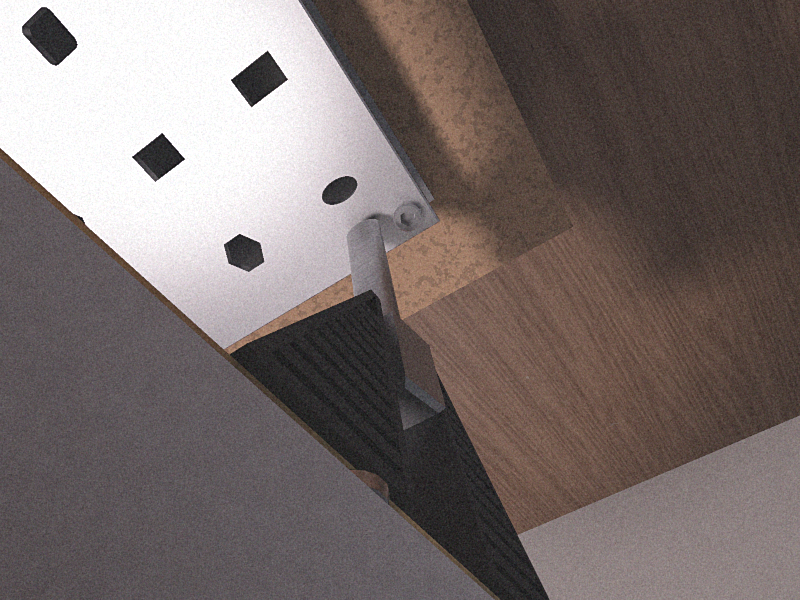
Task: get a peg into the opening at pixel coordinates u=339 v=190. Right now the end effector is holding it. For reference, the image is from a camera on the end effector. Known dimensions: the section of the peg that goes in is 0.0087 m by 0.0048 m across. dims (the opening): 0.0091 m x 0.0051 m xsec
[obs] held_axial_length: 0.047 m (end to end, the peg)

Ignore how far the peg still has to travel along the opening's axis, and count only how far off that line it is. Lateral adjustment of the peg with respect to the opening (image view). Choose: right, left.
Left

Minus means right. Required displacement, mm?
7.2 mm

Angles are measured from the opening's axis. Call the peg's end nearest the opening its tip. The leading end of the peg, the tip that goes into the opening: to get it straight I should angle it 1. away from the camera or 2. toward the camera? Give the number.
1

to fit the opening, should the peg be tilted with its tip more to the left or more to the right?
right

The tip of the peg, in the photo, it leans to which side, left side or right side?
left

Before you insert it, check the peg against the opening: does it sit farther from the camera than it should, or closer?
Farther
